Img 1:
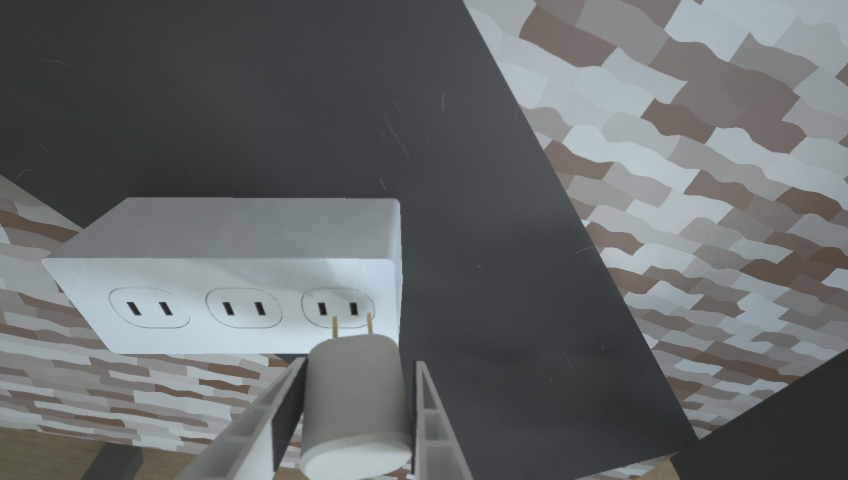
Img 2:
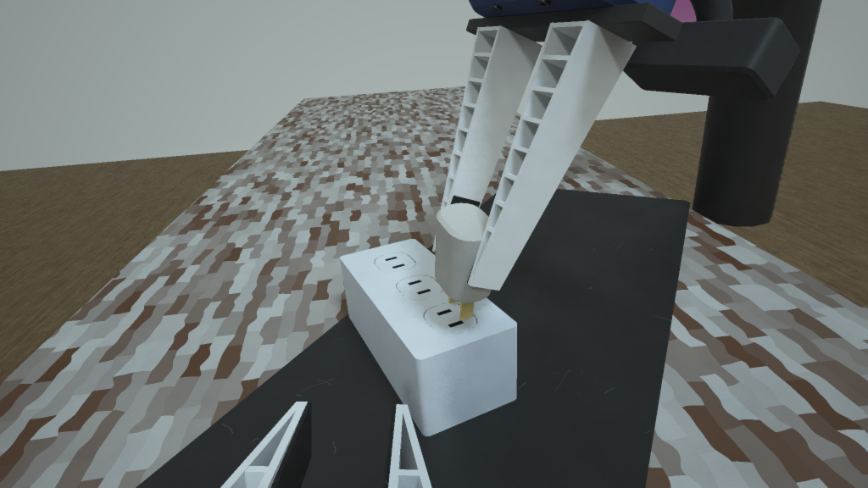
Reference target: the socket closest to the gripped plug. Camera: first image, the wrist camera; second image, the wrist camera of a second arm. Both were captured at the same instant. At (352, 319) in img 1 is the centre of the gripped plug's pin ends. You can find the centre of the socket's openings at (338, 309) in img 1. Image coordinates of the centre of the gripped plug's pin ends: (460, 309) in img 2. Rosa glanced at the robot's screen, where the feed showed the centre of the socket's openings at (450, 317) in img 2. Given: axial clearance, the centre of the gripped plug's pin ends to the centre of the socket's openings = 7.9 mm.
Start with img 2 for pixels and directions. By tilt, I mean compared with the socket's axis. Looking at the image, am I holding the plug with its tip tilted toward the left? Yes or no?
Yes
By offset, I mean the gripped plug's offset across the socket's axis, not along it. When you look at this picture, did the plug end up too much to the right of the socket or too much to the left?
right
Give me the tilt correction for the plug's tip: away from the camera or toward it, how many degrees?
Toward the camera, 10°
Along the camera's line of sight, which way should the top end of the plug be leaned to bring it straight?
Away from the camera
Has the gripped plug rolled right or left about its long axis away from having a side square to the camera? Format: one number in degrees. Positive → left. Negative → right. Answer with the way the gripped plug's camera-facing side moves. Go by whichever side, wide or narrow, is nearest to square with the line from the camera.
-29
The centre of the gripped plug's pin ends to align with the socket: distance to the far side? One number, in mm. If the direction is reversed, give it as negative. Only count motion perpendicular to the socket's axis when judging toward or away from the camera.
+5.4
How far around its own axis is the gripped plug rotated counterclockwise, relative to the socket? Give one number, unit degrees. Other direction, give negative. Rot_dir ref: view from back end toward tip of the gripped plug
-3
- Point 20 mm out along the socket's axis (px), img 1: (327, 349)
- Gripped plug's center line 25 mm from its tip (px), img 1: (355, 376)
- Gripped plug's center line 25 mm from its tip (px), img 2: (463, 268)
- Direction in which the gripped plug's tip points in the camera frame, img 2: [-0.03, 0.83, 0.55]
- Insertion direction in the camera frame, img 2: [0.06, 0.91, 0.40]
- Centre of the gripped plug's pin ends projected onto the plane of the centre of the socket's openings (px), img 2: (461, 323)
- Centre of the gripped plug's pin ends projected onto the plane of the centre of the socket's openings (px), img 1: (355, 304)
